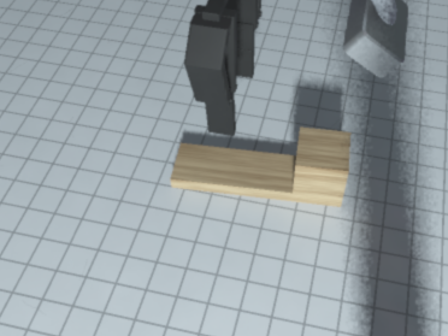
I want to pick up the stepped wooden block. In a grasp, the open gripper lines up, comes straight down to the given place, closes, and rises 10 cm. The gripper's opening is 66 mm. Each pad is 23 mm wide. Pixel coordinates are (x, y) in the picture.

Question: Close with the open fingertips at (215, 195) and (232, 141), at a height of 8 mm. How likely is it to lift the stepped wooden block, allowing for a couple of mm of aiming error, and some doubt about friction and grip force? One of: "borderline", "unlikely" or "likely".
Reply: likely
